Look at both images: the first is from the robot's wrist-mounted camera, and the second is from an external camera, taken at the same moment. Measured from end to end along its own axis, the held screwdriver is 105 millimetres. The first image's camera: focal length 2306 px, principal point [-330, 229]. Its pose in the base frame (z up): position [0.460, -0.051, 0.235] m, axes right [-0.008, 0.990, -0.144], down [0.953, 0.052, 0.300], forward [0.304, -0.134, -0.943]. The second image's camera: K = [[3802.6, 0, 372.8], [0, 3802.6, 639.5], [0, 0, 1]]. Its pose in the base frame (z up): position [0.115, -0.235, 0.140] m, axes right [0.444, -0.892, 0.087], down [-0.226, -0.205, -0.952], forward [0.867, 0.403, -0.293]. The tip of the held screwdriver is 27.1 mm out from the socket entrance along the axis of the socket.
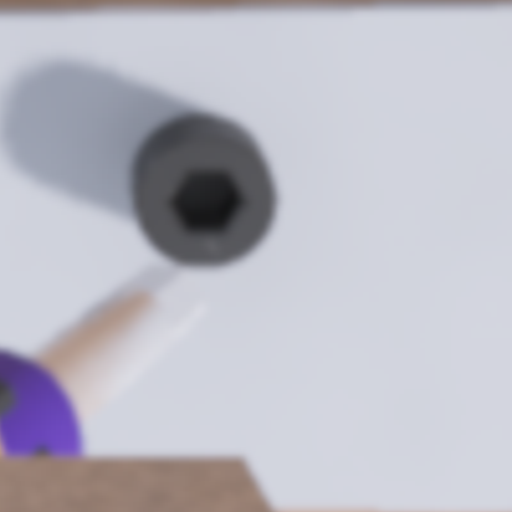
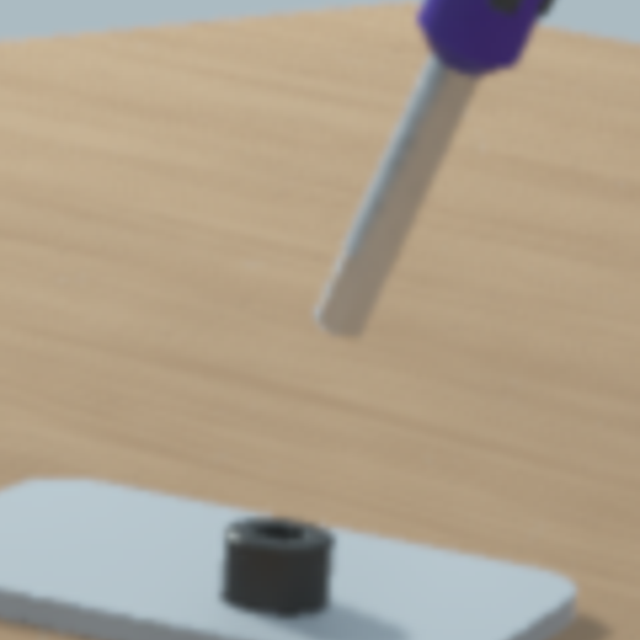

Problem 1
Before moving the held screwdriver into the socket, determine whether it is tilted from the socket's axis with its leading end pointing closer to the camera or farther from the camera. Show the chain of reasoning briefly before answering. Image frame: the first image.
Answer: Leading end at [169, 296]
30 mm back along its center line: [46, 394]
If it were straight, that would be at [193, 427]
The difference has a component of 50.5 px closer to the camera
At about 12.34 px/mm, that's 50.5 / 12.34 = 4.1 mm
Its back end leans asin(4.1 / 30) = 8° that way, so its leading end points farther from the camera
=> Farther
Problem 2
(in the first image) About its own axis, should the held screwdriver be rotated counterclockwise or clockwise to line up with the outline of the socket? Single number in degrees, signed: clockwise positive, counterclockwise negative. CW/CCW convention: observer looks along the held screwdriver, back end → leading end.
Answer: -2
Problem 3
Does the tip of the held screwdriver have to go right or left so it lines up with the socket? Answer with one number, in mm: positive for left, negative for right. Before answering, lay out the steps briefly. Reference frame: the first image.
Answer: Leading end at [169, 296], socket at [206, 204]
Gap along the axis ≈ 27.1 mm
Pushed straight in, it lands at [152, 206]
Its miss has a component of 52.7 px left
Scale that way ≈ 10.41 px/mm
Offset = 52.7 / 10.41 = 5.1 mm
=> -5.1
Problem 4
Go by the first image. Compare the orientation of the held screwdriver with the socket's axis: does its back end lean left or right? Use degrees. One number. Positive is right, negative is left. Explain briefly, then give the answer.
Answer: Leading end at [169, 296]
30 mm back along its center line: [46, 394]
If it were straight, that would be at [193, 427]
The difference has a component of 136.4 px left
At about 13.38 px/mm, that's 136.4 / 13.38 = 10.2 mm
Its back end leans asin(10.2 / 30) = 20° that way, so its leading end points right
=> -20
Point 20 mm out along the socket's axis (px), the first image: [222, 268]
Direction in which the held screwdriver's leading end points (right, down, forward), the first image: [0.49, -0.22, 0.84]
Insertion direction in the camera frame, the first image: [0.14, -0.30, 0.94]
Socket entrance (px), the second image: [280, 531]
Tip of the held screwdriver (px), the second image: [336, 326]
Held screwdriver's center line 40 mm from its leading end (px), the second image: [467, 41]
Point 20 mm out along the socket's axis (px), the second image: [293, 375]
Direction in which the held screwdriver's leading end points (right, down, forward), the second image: [-0.39, 0.80, 0.45]
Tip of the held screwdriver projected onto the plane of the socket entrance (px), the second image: [318, 538]
